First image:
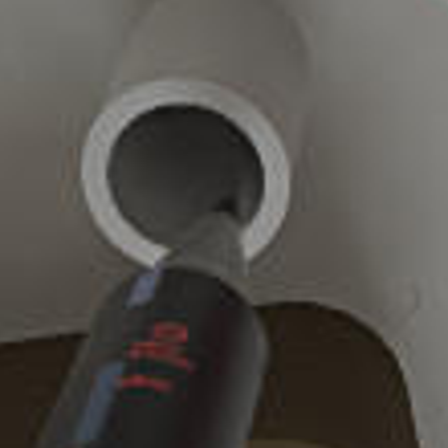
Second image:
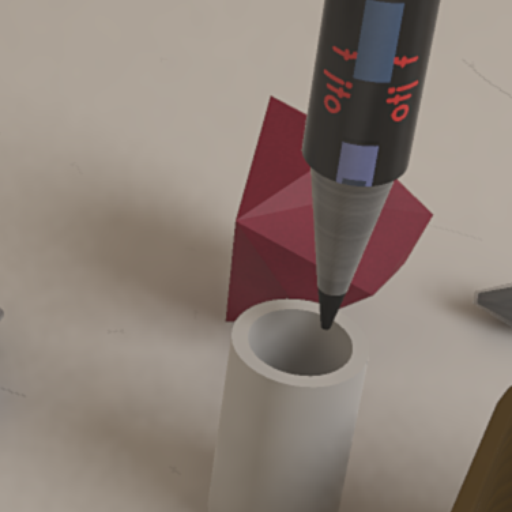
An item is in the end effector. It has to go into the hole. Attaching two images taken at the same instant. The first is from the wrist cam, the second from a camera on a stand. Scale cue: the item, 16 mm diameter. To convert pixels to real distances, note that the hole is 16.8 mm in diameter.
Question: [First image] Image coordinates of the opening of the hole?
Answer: (186, 179)
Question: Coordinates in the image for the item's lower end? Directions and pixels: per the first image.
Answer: (229, 200)
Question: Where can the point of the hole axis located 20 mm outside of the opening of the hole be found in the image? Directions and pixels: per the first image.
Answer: (162, 254)
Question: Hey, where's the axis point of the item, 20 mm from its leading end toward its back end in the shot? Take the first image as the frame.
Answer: (202, 280)
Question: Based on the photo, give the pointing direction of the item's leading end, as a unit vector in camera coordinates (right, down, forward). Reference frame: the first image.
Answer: [0.04, -0.52, 0.86]
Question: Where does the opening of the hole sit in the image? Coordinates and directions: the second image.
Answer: (300, 341)
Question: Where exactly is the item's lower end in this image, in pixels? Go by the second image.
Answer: (325, 326)
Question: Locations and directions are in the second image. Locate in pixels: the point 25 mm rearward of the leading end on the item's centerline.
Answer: (346, 203)
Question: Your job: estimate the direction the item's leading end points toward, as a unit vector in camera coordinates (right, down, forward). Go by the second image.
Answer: [-0.04, 0.79, 0.61]
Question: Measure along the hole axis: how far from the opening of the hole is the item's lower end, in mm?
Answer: 1.2 mm
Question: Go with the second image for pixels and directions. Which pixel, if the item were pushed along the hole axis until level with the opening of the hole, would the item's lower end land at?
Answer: (324, 332)
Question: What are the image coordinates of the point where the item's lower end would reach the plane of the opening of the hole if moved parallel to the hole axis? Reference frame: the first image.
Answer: (230, 196)
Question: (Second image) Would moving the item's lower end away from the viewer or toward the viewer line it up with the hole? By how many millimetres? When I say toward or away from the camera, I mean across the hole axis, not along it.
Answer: 3.5 mm toward
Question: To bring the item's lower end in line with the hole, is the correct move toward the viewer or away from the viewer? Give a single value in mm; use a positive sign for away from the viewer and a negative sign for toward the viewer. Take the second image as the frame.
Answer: -3.5
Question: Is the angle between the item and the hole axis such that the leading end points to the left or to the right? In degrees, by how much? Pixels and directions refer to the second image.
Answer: 0°
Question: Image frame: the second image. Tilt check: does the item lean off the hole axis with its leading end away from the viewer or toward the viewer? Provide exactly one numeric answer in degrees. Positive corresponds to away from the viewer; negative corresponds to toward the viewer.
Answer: 2
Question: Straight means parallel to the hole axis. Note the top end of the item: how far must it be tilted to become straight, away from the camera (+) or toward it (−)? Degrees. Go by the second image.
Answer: 2°
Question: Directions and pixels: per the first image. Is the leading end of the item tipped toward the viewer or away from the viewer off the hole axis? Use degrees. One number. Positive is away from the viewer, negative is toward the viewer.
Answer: -1
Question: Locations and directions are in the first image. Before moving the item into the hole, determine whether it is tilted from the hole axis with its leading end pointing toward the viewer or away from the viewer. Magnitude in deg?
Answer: 1° toward
